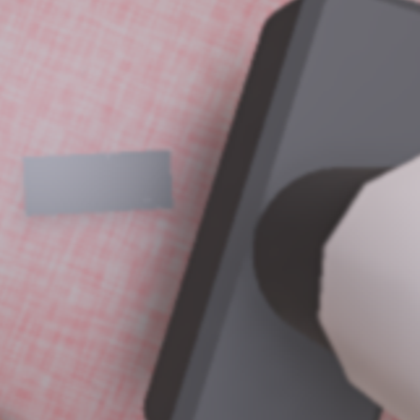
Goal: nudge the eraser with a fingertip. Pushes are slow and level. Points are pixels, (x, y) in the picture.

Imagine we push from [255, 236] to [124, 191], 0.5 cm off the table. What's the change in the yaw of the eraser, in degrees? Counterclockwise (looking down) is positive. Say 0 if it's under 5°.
0
